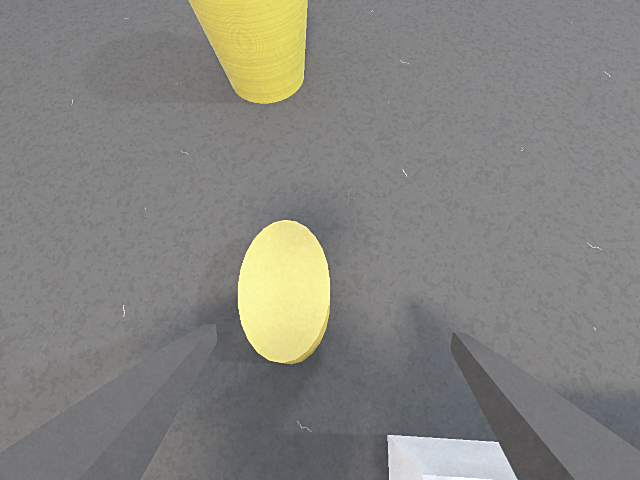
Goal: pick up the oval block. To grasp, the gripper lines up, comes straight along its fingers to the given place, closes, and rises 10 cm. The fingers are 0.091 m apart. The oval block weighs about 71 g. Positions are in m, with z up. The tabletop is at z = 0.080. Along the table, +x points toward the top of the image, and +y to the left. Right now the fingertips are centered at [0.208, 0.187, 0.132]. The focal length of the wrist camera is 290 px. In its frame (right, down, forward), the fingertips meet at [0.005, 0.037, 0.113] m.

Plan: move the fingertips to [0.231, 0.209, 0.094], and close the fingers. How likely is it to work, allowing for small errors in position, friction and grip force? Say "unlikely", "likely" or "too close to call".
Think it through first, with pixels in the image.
Open fingertips: [207, 297] and [373, 302]
Their height above the table: 0.014 m
Way in: clear.
The fingers overlap it by 0.026 m from their tips.
Width at the pads: 0.044 m
Once gripped, the pads press on it head-on.
Weight: about 71 g
Center of mass: [288, 291]
The pads can hold that.
Answer: likely
